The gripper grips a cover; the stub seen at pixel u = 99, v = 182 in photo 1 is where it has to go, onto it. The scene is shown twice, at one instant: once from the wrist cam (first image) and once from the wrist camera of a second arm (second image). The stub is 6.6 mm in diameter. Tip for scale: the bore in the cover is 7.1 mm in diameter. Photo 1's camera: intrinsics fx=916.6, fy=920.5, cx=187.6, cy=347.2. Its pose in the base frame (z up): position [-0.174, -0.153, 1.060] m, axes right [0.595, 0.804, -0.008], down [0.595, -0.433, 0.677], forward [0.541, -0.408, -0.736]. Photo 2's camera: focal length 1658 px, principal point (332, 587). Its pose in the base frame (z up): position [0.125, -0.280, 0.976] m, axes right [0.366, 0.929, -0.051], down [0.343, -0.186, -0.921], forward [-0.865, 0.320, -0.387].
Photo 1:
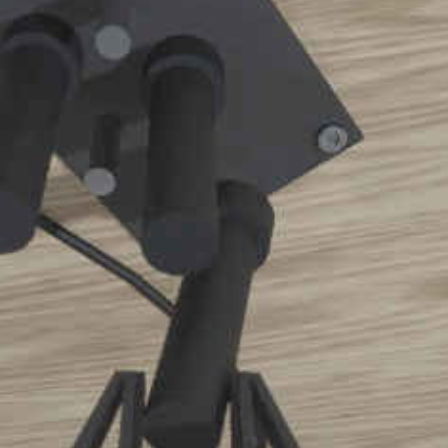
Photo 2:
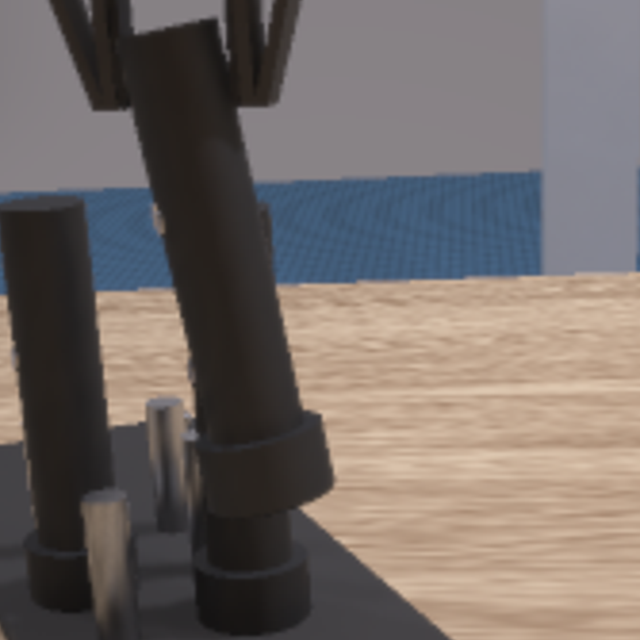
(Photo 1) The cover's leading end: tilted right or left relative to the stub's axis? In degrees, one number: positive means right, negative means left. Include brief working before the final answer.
Leading end at (232, 216)
50 mm back along its center line: (193, 379)
If it were straight, that would be at (240, 384)
The difference has a component of 47.1 px left
At about 5.85 px/mm, that's 47.1 / 5.85 = 8.1 mm
Its rear end leans asin(8.1 / 50) = 9° that way, so its leading end points right
So: 9
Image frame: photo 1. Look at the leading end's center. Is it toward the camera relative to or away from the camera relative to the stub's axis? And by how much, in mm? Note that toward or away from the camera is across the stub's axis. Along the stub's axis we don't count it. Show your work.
Photo 1: leading end at (232, 216), stub at (99, 182)
Photo 2: leading end at (272, 496), stub at (104, 496)
Let g be the gap along the axis, d the offset away from photo 1's camera, and s the offset to the right in photo 1
s ≈ 28.2 mm
In photo 1 it looks 2.5 mm out along the axis: 0.54 g + 0.83 d - 0.11 s = 2.5
In photo 2 it looks -2.3 mm out along the axis: 0.95 g - 0.29 d - 0.15 s = -2.3
Solving: g = 3.4 mm, d = 4.5 mm
So: Away, 4.5 mm
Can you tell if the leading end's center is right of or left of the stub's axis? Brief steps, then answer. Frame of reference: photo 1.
Leading end at (232, 216), stub at (99, 182)
Gap along the axis ≈ 3.4 mm
Pushed straight on, it lands at (232, 207)
Its miss has a component of 133.5 px right
Scale that way ≈ 4.73 px/mm
Offset = 133.5 / 4.73 = 28.2 mm
So: Right
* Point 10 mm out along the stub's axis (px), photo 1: (95, 209)
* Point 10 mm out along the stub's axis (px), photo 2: (96, 431)
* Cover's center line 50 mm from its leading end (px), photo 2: (188, 129)
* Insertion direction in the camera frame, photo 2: [0.05, 0.92, 0.39]
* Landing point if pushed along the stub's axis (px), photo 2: (274, 519)
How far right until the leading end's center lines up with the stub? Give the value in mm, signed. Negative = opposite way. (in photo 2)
-23.8
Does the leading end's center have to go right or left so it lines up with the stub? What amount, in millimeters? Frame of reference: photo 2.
Left, 23.8 mm
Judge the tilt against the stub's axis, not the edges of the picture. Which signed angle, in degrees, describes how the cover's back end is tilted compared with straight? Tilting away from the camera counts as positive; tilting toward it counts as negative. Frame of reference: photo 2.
+4°
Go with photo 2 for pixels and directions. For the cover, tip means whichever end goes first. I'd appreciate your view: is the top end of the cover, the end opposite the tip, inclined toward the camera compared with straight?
No
